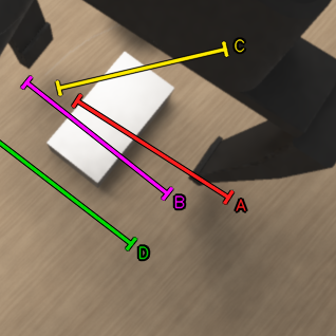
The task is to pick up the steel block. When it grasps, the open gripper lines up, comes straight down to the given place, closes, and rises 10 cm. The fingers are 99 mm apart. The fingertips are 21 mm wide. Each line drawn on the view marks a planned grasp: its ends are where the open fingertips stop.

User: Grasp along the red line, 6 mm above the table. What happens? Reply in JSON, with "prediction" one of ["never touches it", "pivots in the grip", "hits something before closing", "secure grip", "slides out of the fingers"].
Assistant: {"prediction": "secure grip"}
